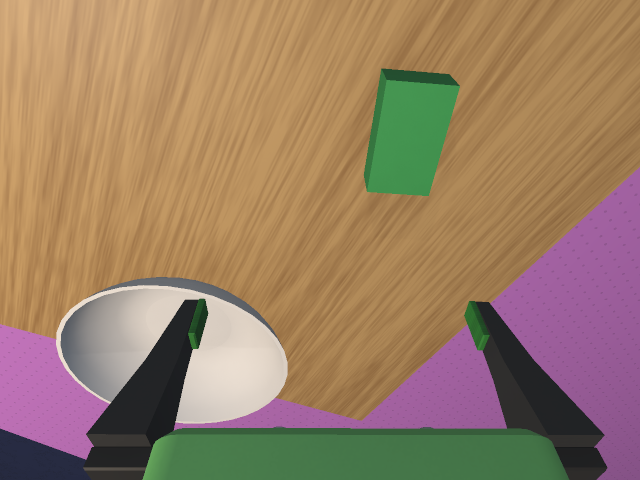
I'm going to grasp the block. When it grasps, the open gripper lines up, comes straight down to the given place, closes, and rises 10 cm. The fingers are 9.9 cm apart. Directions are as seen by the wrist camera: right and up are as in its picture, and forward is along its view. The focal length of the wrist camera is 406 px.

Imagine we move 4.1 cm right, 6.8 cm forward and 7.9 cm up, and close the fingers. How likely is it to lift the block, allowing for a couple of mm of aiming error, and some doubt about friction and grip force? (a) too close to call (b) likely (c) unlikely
c
